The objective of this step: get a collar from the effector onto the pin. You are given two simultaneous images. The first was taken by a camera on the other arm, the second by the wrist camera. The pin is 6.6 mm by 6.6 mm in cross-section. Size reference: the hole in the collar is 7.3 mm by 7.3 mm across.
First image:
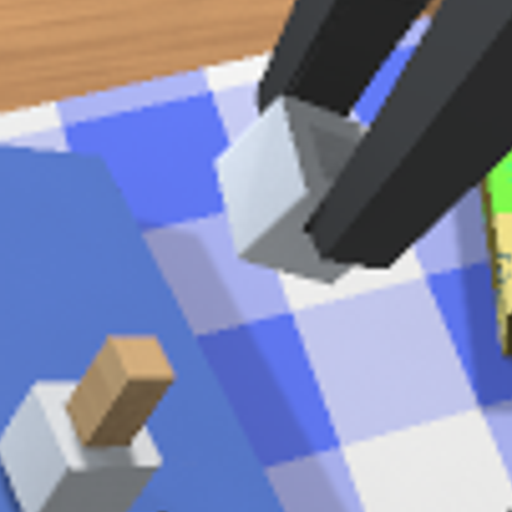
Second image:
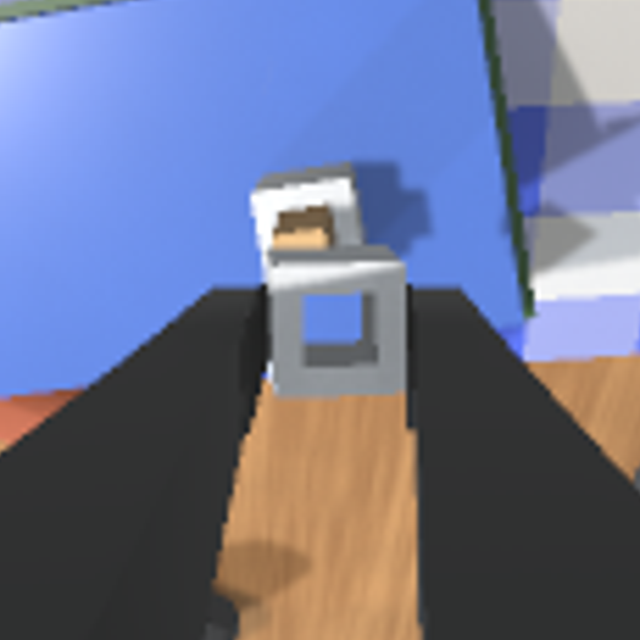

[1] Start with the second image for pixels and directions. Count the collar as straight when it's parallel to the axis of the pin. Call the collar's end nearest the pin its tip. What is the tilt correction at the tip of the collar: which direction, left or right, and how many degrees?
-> Right, 9°
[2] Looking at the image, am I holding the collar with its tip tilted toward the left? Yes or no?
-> Yes
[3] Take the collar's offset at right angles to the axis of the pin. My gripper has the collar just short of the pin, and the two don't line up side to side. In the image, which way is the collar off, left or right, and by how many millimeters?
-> Right, 5 mm
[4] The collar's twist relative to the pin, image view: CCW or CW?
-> CW
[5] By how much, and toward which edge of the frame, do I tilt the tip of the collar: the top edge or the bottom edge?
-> 6° toward the top edge
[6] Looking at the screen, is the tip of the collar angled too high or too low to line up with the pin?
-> Too low
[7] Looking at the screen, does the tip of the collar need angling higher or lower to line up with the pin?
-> Higher
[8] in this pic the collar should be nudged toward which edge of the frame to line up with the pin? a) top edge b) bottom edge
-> b
